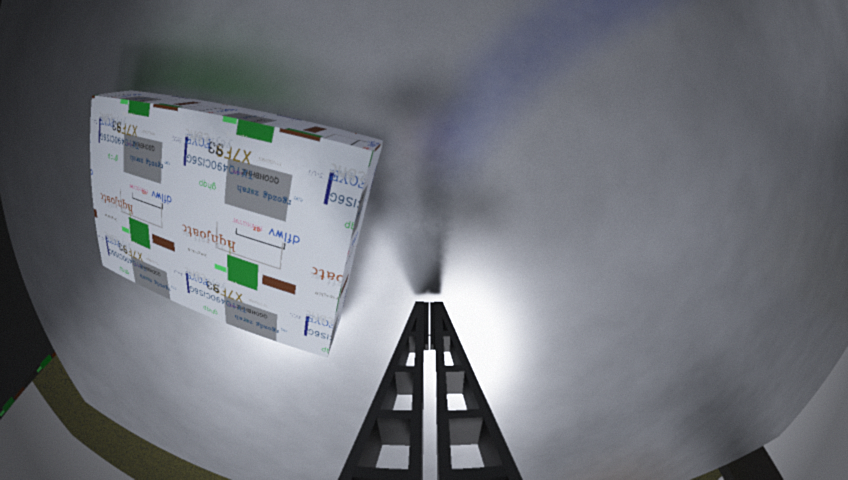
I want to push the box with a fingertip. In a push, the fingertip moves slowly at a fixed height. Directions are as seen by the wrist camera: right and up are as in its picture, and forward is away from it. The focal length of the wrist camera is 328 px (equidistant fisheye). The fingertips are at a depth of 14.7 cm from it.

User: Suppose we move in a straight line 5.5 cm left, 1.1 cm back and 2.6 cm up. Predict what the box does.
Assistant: It slides along with almost no turn.

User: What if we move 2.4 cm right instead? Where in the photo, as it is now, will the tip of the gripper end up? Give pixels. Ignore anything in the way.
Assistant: [481, 304]

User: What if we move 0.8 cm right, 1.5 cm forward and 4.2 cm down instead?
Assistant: [444, 375]
